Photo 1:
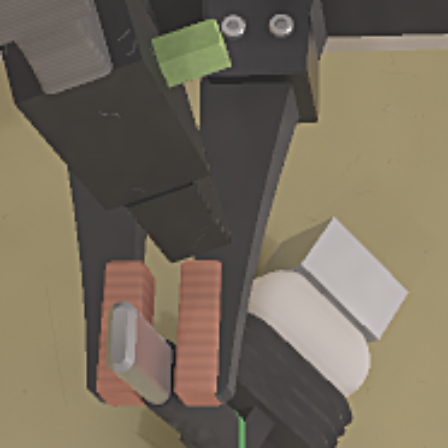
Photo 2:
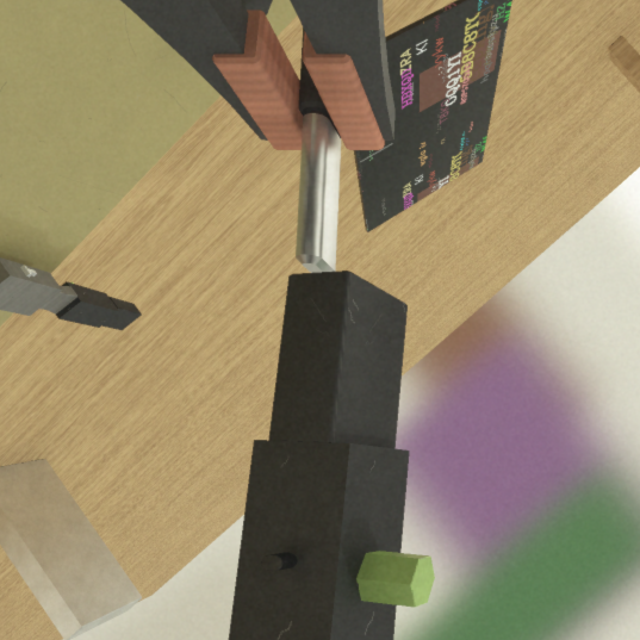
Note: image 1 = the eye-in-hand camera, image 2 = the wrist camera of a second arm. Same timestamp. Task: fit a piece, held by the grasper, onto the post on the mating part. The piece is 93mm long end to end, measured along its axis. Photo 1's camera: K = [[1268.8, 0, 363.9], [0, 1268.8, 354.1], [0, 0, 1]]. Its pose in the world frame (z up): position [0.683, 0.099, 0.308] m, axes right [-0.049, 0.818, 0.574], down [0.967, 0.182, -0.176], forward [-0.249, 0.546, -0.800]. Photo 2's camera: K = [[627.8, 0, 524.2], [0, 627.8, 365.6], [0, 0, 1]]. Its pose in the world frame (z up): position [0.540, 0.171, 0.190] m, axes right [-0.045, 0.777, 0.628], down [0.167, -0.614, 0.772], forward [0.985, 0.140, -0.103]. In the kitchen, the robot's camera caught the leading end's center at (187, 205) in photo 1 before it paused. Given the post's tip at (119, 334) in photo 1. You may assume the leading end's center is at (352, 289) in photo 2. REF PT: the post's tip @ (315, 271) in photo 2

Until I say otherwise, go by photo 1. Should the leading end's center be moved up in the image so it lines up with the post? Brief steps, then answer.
Leading end at (187, 205), post at (119, 334)
Gap along the axis ≈ 7.6 mm
Pushed straight on, it lands at (198, 223)
Its miss has a component of 110.1 px up in the image
Scale that way ≈ 6.8 px/mm
Offset = 110.1 / 6.8 = 16.2 mm
Final answer: no
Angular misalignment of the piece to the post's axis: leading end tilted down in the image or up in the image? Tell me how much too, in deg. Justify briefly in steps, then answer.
Leading end at (187, 205)
50 mm back along its center line: (58, 16)
If it were straight, that would be at (83, 29)
The difference has a component of 13.7 px up in the image
At about 9.28 px/mm, that's 13.7 / 9.28 = 1.5 mm
Its rear end leans asin(1.5 / 50) = 2° that way, so its leading end points down in the image
Final answer: down, 2 degrees
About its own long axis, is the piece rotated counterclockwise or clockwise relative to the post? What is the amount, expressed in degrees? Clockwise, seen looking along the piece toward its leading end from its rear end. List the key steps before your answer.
Across its leading end, its midline runs from (156, 215) to (218, 194)
Matched to the post, that would run from (155, 206) to (219, 203)
So it's rolled about 18° counterclockwise
Final answer: counterclockwise, 18 degrees
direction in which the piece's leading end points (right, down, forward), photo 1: [0.12, 0.26, 0.96]
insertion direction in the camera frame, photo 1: [0.07, 0.23, 0.97]
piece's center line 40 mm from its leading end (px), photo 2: (319, 605)
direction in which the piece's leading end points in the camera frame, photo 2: [0.05, -0.98, 0.18]
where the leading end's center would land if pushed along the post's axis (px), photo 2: (354, 235)
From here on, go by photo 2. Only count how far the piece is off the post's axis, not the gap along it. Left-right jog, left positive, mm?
5.2 mm
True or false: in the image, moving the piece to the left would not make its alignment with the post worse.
True
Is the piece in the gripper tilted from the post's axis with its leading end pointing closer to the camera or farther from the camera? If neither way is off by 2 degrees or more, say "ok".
ok
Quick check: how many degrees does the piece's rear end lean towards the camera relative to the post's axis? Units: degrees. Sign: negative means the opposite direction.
1
